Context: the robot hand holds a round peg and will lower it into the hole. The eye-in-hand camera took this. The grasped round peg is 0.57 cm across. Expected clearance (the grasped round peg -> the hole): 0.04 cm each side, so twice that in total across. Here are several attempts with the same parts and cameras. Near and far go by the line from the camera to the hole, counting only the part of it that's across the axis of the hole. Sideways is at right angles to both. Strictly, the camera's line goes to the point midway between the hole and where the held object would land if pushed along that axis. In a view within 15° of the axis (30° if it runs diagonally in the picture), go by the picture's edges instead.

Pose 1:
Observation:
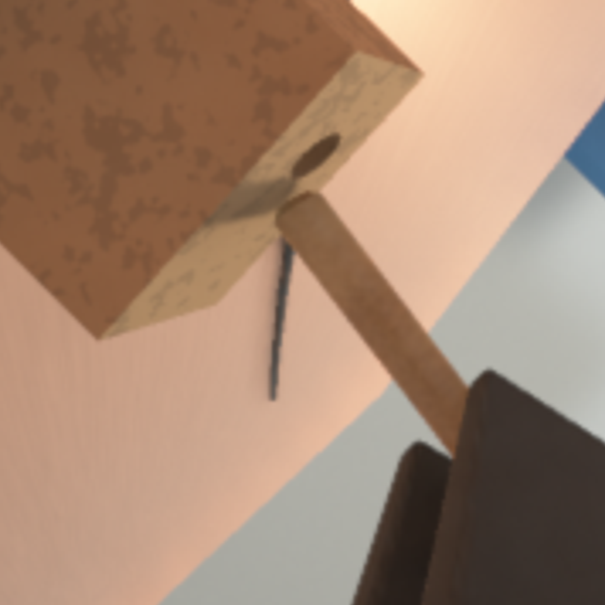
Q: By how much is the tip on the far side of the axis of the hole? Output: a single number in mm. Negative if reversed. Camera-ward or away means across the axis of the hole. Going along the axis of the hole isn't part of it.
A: 3
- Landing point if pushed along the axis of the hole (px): (286, 195)

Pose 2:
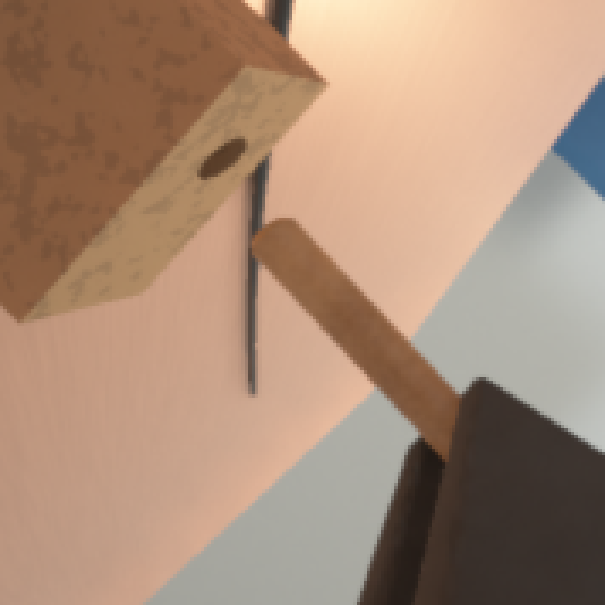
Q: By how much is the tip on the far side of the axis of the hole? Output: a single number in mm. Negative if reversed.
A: -3
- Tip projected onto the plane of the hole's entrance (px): (201, 163)

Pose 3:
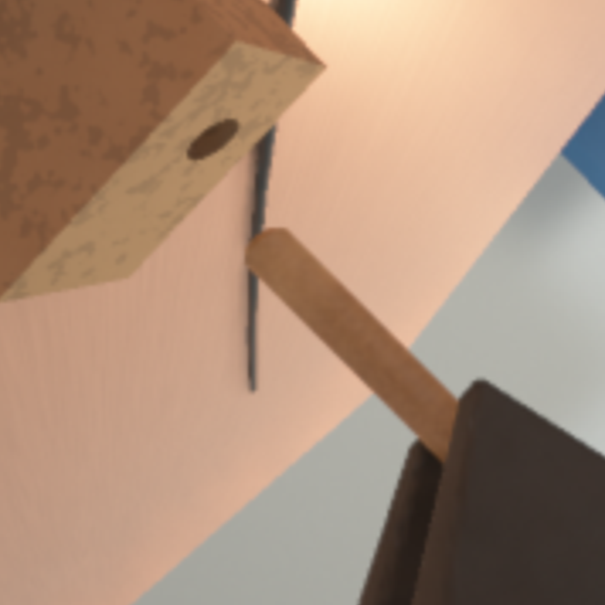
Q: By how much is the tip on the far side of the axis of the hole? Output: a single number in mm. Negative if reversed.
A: 2
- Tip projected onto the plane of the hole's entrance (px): (190, 165)

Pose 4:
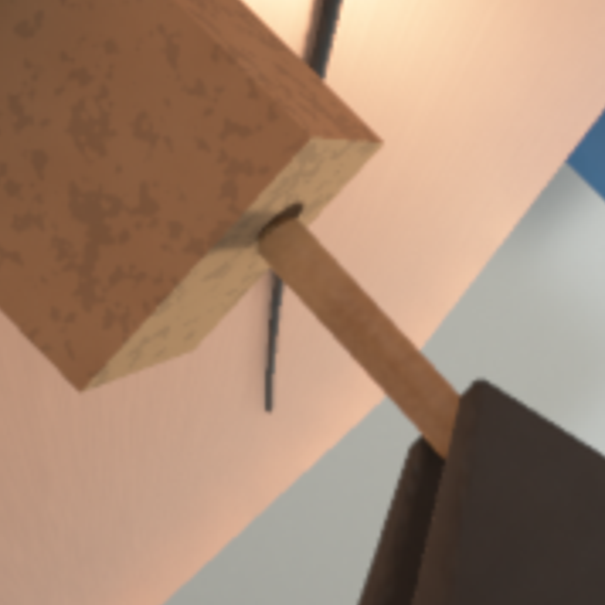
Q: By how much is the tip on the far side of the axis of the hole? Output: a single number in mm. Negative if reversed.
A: 0
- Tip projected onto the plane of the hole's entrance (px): (271, 228)

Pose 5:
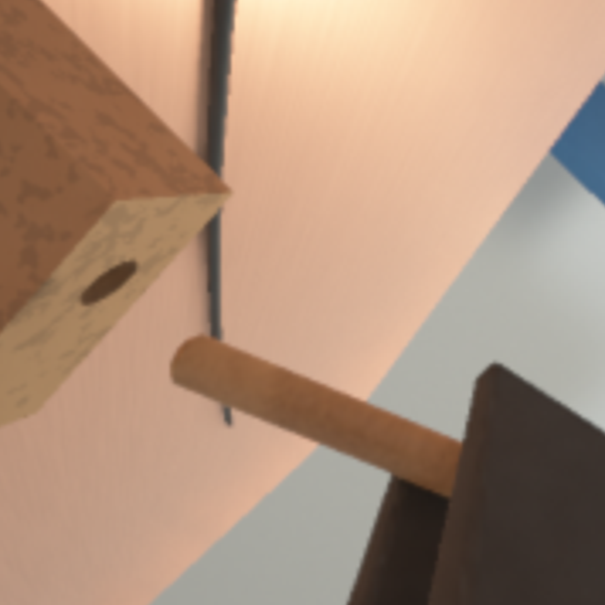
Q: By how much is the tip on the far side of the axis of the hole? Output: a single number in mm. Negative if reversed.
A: 1
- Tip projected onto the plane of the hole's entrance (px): (112, 286)

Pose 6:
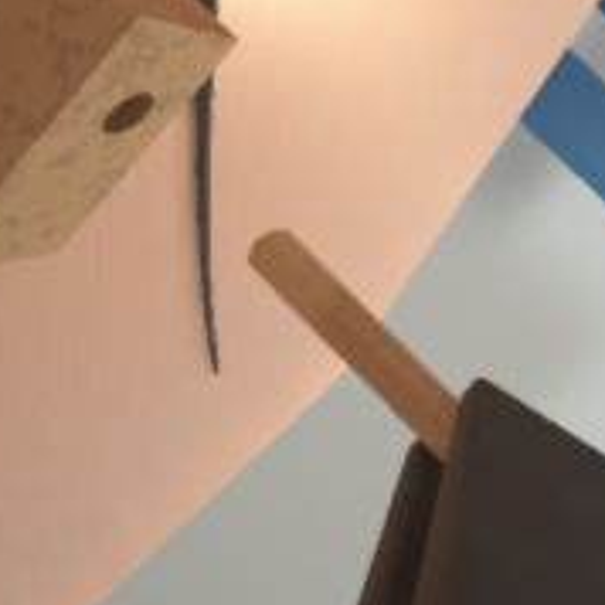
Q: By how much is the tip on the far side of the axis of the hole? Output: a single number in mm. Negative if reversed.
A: -1
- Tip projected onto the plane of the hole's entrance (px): (123, 109)

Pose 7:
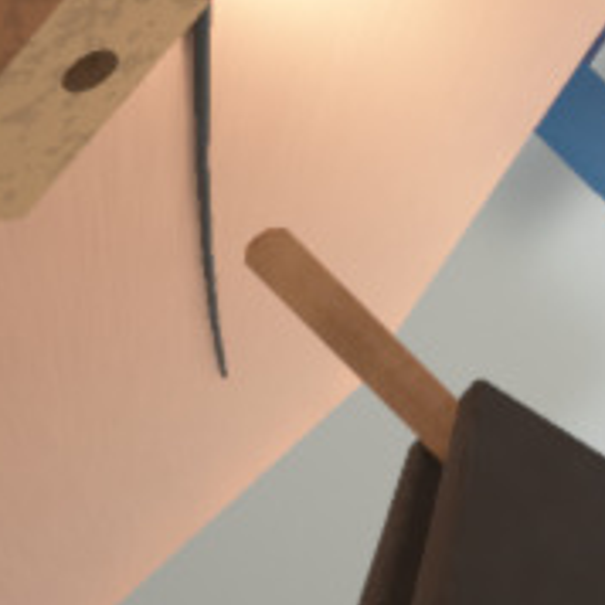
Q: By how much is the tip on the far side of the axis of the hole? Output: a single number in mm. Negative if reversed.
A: 0
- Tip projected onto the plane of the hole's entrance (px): (90, 71)
